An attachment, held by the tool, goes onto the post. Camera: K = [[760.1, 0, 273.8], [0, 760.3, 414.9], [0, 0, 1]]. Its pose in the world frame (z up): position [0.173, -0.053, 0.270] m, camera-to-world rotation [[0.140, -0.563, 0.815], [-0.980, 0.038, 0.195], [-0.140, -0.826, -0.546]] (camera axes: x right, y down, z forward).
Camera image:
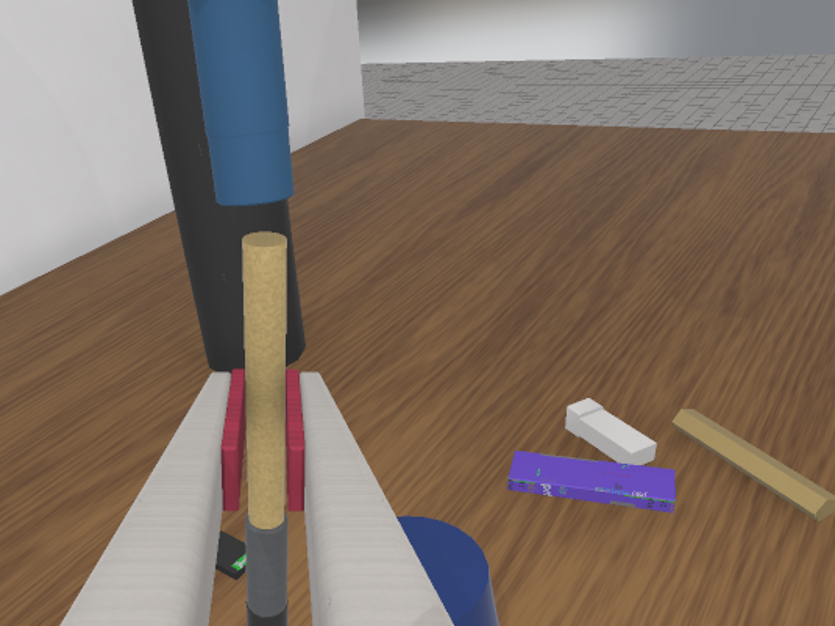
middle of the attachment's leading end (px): (255,198)
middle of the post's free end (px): (264,239)
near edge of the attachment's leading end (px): (254,205)
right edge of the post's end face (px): (286,239)
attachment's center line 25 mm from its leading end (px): (235,22)
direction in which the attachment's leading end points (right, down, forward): [0.11, 0.90, 0.42]
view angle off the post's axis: 71 degrees
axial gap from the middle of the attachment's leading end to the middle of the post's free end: 7.4 mm
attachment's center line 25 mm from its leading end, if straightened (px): (253,21)
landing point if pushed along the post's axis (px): (256,243)
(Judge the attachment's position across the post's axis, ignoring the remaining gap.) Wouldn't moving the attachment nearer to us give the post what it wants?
No
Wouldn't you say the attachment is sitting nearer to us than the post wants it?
Yes
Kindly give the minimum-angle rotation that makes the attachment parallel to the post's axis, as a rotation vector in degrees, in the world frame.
[7, -6, -1]
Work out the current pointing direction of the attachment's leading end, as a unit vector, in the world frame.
[-0.15, 0.01, -0.99]
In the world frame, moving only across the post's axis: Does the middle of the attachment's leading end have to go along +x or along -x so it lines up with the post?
+x
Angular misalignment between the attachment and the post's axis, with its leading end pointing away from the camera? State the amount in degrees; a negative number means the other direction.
-8
